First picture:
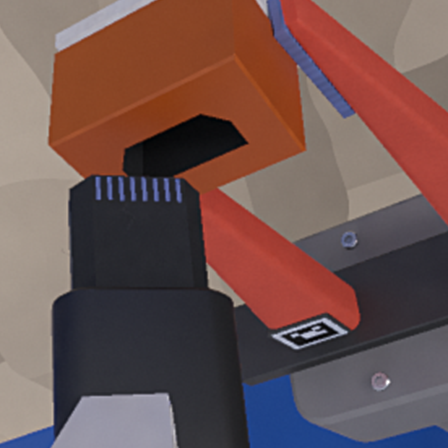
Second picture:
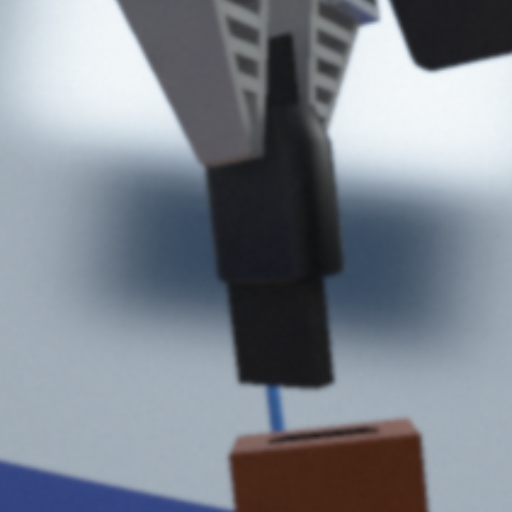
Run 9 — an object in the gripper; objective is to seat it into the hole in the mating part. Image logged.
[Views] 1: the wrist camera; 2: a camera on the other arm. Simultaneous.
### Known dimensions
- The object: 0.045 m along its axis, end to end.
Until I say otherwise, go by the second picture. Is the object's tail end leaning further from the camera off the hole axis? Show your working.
If it were straight, the object would be seen about 85° from end-on
It's seen about 78° from end-on
Its tail end leans 85 - 78 = 7° nearer to the camera, so its tip points further from the camera
Final answer: No

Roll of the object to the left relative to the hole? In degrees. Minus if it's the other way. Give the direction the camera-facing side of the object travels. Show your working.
Across its tip, its midline runs from (253, 379) to (332, 385)
Matched to the hole, that would run from (239, 387) to (343, 376)
So it's rolled about 41° to the left
Final answer: 41

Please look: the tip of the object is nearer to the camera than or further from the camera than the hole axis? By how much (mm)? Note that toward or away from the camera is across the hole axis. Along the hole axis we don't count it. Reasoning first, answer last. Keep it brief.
The second picture: tip at (291, 382), hole at (323, 434)
The first picture: tip at (134, 192), hole at (178, 150)
Let g be the gap along the axis, d the offset away from the second picture's camera, and s the offset to the right in the second picture
s ≈ -4.3 mm
In the second picture it looks 9.1 mm out along the axis: 0.99 g + 0.14 d = 9.1
In the first picture it looks 5.5 mm out along the axis: 0.73 g - 0.58 d - 0.37 s = 5.5
Solving: g = 8.6 mm, d = 4.1 mm
Final answer: Further, 4.1 mm
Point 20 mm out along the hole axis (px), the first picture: (180, 266)
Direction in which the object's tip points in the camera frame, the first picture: [-0.09, -0.91, 0.41]
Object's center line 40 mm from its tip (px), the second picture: (265, 139)
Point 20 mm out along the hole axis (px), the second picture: (310, 311)
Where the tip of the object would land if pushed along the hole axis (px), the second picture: (297, 433)
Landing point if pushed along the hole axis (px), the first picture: (135, 143)

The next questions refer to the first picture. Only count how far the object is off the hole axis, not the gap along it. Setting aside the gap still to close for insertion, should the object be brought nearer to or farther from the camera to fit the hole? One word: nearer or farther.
farther

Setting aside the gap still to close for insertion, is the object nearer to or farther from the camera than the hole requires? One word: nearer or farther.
nearer
